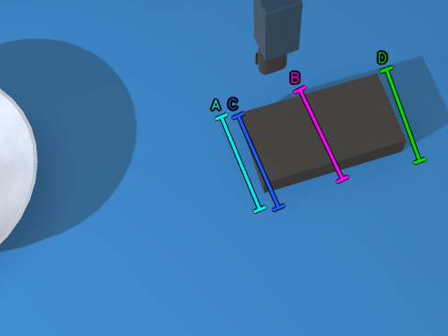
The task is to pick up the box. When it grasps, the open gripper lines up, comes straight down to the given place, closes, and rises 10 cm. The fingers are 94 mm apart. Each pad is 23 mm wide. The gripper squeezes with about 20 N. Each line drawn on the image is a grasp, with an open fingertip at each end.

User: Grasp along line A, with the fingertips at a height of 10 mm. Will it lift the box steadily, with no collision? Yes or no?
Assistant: No
